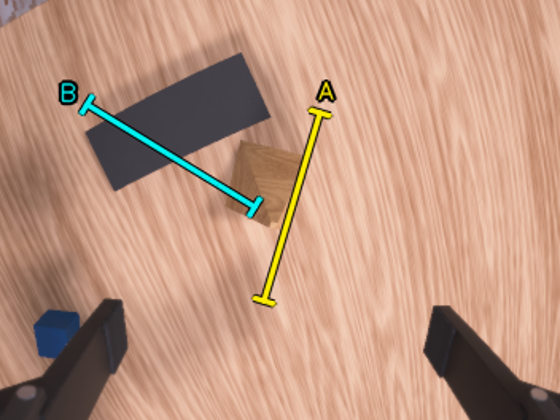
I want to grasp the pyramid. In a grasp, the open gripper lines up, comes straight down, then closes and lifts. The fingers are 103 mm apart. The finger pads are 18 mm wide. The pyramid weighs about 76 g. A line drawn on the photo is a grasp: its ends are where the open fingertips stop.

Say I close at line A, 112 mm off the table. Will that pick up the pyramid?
Yes
